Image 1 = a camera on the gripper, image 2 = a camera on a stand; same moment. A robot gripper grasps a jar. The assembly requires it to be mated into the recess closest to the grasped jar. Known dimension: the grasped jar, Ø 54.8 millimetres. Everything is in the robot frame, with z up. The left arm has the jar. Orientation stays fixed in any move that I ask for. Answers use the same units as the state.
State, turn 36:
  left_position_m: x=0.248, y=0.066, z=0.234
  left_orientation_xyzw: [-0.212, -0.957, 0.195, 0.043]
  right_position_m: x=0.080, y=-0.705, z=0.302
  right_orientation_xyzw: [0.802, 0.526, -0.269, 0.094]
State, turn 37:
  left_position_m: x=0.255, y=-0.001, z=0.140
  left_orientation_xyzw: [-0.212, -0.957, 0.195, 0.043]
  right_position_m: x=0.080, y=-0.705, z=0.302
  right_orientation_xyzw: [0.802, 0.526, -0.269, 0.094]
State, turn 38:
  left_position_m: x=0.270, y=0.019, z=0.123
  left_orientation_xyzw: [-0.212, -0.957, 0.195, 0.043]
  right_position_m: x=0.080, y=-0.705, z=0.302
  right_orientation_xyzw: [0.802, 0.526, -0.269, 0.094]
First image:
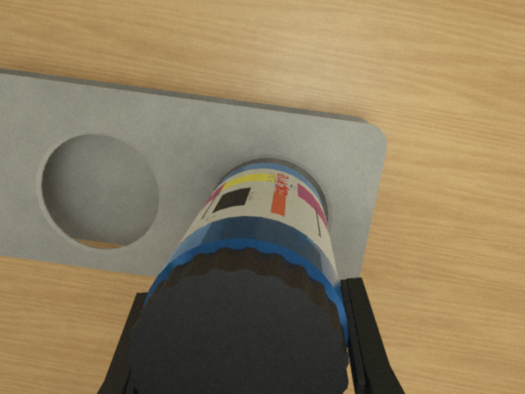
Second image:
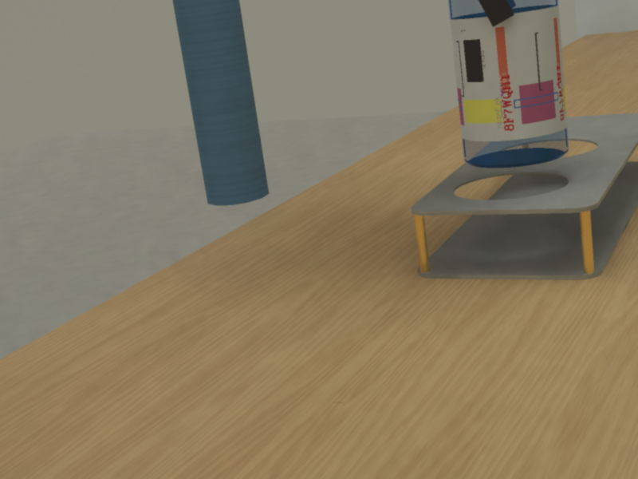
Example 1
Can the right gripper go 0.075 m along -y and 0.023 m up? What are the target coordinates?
x=0.080, y=-0.780, z=0.325
